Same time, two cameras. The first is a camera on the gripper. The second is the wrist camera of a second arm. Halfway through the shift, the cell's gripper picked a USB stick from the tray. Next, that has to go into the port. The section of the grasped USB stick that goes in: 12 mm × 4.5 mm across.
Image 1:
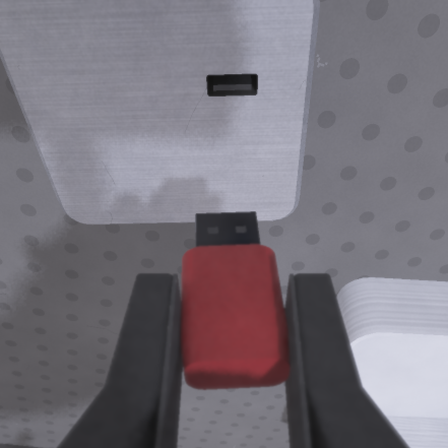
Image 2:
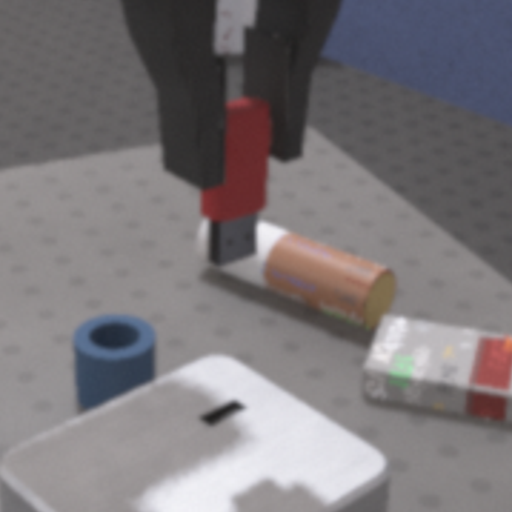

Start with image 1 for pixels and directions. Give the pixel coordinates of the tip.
x=225, y=221
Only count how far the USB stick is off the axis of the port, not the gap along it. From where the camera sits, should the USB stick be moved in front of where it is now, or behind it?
in front
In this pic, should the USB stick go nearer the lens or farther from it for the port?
Nearer
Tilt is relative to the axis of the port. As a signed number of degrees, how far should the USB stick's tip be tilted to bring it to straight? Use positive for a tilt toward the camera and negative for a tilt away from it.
+3.1°
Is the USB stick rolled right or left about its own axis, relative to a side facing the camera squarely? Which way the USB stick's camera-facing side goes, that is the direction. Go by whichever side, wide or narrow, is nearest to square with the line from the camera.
Right
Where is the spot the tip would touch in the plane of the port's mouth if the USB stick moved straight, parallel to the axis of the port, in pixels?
x=227, y=100
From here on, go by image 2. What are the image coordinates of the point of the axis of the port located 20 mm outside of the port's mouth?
x=224, y=346
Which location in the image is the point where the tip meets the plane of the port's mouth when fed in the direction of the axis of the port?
x=228, y=421
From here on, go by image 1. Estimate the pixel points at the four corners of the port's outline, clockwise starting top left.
x=205, y=74, x=258, y=73, x=257, y=95, x=207, y=96
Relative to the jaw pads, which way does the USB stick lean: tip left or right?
Left
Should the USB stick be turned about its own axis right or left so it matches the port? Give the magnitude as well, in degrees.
Left, 1.6°
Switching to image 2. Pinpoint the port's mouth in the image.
x=222, y=412
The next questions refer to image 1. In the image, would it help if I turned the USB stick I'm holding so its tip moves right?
Yes
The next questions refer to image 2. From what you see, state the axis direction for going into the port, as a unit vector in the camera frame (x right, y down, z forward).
[-0.02, 0.90, 0.44]
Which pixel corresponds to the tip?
x=232, y=258
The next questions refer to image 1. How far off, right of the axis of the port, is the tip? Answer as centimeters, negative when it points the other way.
-0.12
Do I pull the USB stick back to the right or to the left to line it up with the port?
right
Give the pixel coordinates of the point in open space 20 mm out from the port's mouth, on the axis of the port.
x=232, y=129
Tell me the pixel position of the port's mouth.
x=232, y=85
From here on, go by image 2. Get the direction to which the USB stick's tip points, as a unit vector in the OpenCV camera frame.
[-0.03, 0.93, 0.37]
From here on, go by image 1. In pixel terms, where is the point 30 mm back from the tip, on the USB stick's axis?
x=234, y=336
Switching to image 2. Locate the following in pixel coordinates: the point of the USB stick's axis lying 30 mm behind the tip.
x=235, y=138
